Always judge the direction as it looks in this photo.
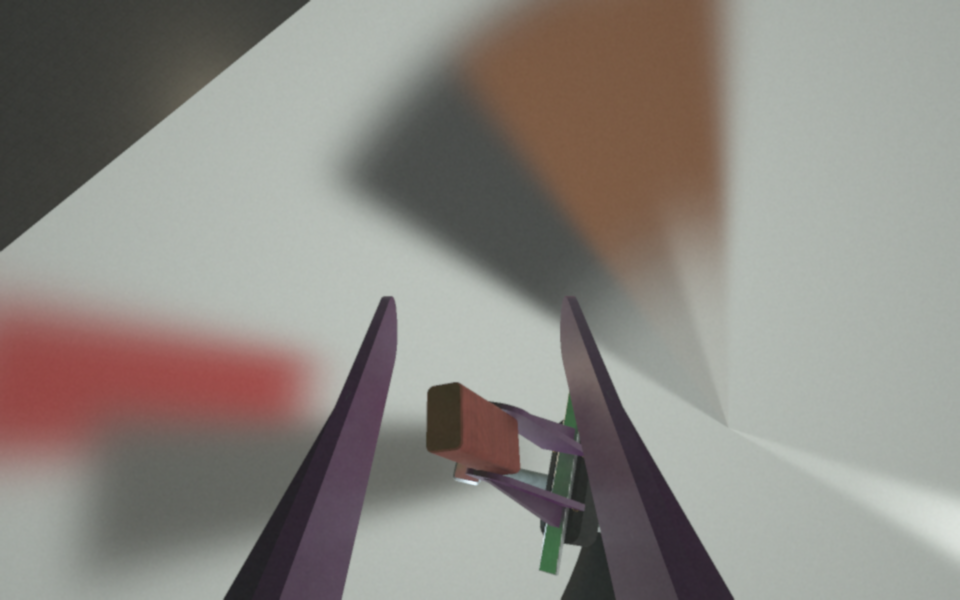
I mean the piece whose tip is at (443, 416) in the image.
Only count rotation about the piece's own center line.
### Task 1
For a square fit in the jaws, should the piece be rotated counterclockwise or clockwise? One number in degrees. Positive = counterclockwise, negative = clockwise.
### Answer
-16
